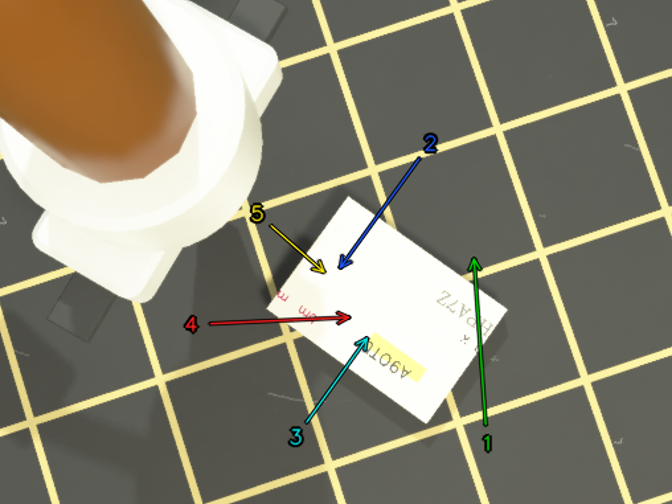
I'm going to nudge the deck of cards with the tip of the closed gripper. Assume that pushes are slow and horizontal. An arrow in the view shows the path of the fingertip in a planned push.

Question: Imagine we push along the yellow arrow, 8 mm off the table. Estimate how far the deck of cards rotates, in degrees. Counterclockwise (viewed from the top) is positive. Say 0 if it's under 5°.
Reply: 0
